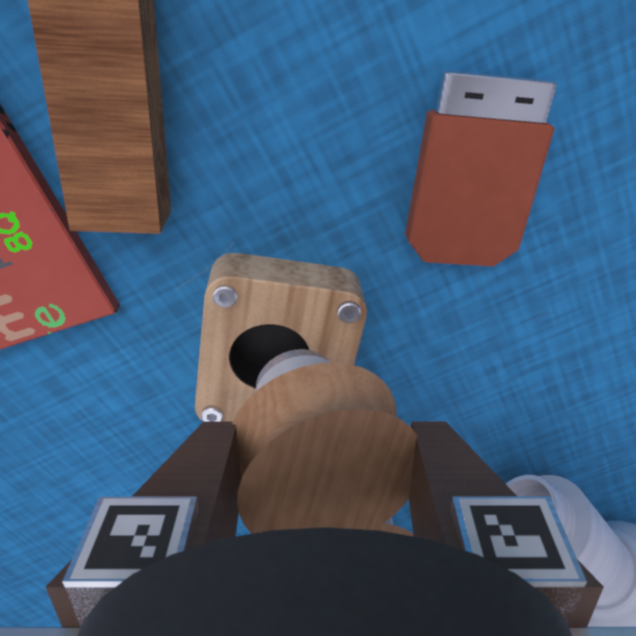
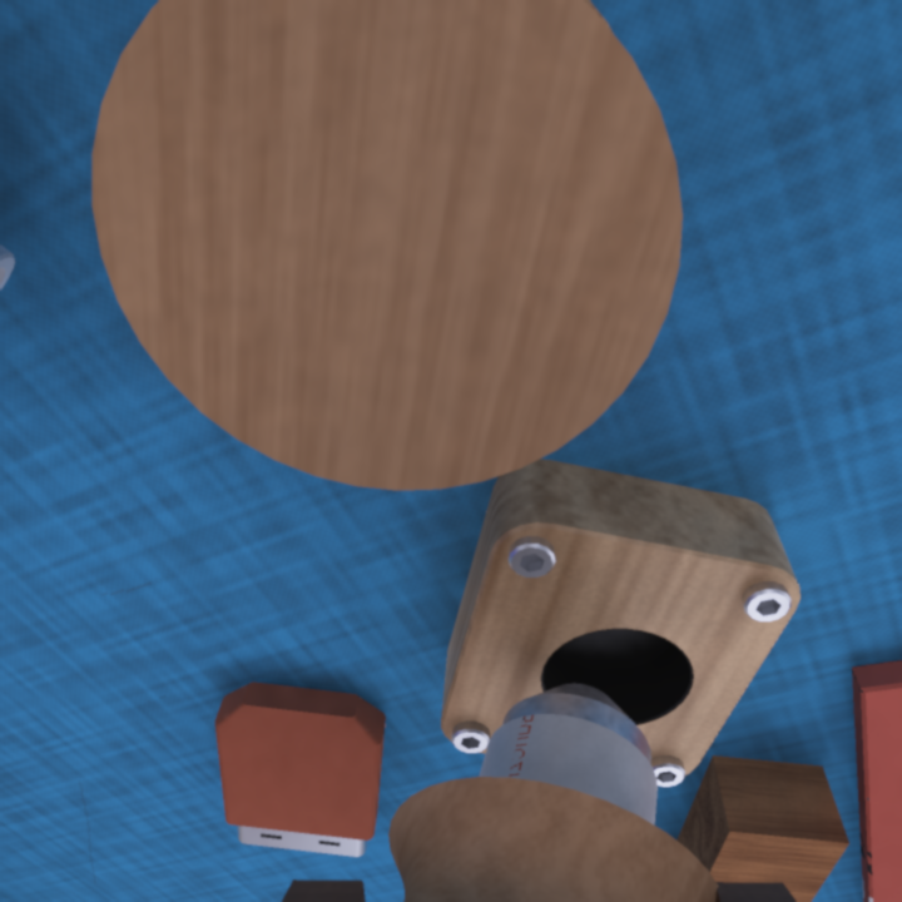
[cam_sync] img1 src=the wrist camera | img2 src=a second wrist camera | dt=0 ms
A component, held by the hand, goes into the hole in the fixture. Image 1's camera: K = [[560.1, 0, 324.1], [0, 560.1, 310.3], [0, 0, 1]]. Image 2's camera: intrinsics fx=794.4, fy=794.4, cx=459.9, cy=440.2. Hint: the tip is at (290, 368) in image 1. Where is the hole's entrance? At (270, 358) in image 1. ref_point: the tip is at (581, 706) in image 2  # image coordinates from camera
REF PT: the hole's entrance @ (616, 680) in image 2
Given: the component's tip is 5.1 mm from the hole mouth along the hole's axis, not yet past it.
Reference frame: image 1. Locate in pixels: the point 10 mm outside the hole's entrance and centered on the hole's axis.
(269, 380)

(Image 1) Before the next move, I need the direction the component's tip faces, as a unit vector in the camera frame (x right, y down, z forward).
[-0.27, -0.50, 0.82]

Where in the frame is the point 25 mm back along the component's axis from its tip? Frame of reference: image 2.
(552, 866)

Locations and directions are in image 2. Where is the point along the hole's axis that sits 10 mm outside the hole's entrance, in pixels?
(623, 736)

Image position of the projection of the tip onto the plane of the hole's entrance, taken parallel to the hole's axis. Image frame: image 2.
(579, 679)

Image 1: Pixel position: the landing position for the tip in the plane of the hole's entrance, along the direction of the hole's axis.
(289, 357)

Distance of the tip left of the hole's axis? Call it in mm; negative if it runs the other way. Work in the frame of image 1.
-5.7

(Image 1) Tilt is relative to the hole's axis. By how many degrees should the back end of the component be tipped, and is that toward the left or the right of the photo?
12°, toward the left.

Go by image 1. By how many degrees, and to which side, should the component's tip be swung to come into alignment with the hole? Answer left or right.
12 degrees, right

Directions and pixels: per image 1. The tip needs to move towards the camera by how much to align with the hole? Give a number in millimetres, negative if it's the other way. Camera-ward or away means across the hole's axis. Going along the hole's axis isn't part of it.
-0.5

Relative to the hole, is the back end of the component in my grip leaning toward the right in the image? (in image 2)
No

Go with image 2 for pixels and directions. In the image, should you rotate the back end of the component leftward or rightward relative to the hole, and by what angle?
Rightward, 12°
